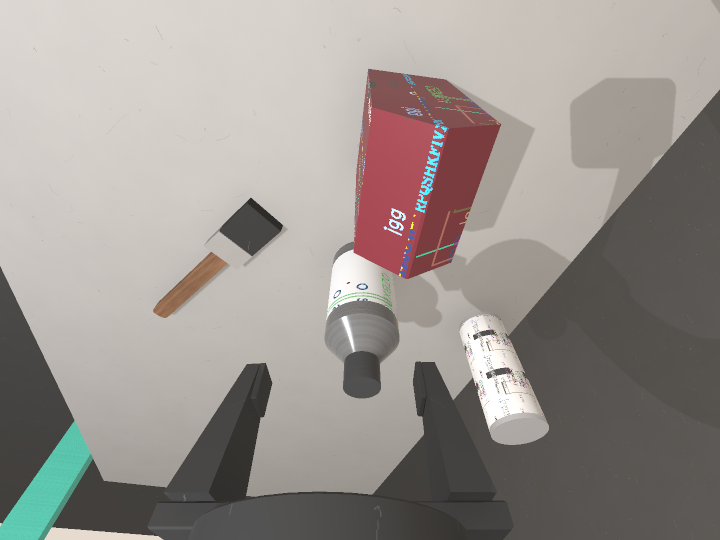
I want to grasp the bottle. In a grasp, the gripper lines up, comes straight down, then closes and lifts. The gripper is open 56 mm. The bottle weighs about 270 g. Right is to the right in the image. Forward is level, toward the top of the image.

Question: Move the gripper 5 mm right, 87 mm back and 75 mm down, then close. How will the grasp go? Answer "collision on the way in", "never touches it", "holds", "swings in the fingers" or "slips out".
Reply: slips out

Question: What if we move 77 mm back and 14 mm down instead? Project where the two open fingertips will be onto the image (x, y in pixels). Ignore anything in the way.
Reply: (297, 433) and (397, 432)

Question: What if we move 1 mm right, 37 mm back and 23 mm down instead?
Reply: (293, 377) and (402, 376)
